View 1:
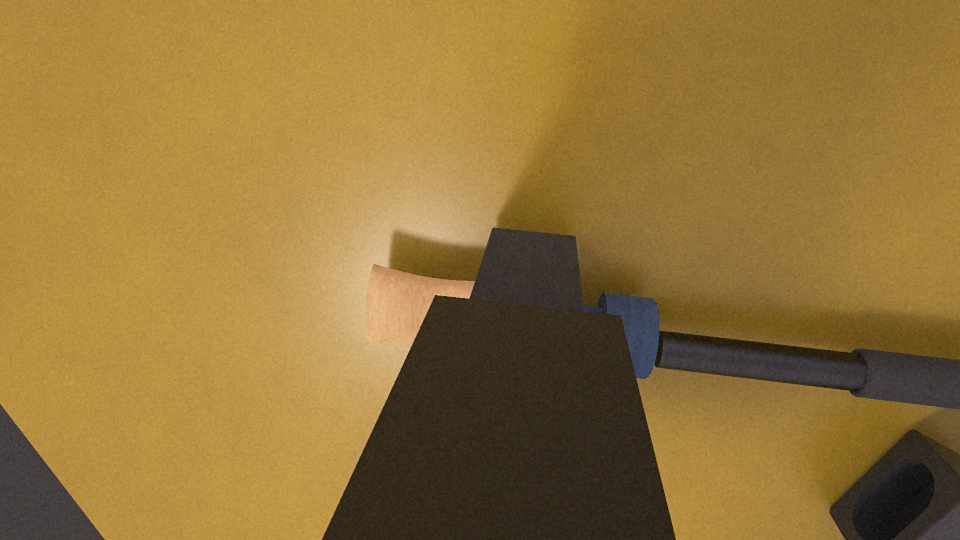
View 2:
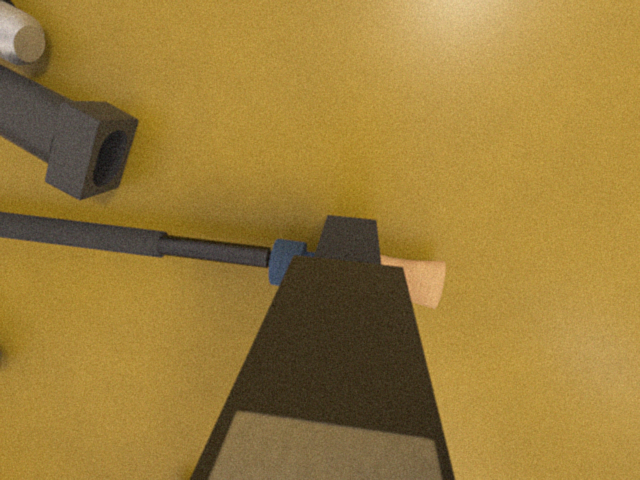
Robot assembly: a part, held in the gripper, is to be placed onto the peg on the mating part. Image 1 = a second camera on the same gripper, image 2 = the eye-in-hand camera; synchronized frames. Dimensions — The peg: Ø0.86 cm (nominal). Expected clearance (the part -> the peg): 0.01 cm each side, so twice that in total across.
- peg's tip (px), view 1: (658, 348)
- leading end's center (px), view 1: (648, 338)
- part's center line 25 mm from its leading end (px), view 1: (541, 325)
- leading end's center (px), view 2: (274, 261)
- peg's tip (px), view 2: (268, 257)
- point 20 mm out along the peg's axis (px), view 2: (317, 263)
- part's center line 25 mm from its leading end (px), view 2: (335, 270)
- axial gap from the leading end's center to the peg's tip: 2 mm
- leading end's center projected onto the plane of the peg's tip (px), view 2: (269, 260)
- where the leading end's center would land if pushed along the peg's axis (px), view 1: (658, 339)

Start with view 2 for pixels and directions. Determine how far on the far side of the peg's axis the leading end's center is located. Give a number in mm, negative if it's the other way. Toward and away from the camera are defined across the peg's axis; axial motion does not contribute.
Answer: +2

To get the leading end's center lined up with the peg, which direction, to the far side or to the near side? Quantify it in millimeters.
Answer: 2 mm to the near side

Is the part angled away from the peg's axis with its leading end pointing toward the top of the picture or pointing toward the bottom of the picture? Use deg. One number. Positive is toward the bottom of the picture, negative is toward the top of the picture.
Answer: -1

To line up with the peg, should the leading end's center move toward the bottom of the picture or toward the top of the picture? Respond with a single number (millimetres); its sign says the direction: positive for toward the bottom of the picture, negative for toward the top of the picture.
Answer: -1

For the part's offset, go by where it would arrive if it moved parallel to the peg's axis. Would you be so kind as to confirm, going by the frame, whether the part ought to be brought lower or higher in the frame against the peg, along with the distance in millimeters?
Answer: Higher, 1 mm
